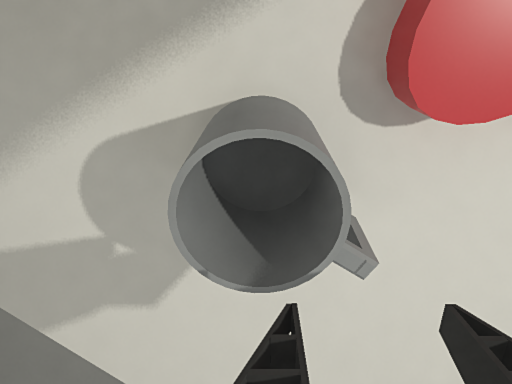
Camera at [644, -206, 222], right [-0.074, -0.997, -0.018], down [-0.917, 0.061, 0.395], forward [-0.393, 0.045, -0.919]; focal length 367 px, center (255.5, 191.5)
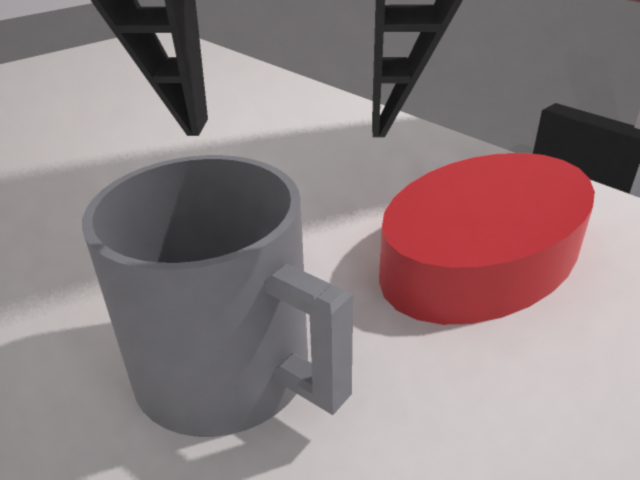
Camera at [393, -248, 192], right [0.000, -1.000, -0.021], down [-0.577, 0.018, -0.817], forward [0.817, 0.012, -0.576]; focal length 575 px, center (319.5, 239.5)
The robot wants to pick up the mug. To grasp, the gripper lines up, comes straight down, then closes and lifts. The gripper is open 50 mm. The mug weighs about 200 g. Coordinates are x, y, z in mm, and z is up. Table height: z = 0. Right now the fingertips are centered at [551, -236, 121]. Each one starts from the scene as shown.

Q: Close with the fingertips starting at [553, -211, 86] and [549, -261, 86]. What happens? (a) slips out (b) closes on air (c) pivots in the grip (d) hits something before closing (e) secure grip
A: b

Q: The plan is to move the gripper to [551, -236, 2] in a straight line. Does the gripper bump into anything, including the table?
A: Yes.

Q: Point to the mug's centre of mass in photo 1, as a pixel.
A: [269, 184]

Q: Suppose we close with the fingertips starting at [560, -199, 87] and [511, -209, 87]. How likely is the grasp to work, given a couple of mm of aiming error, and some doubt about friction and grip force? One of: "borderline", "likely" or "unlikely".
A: unlikely

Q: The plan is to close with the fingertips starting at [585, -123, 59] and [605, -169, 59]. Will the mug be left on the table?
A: Yes

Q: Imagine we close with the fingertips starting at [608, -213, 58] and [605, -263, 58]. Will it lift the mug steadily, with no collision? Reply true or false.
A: false
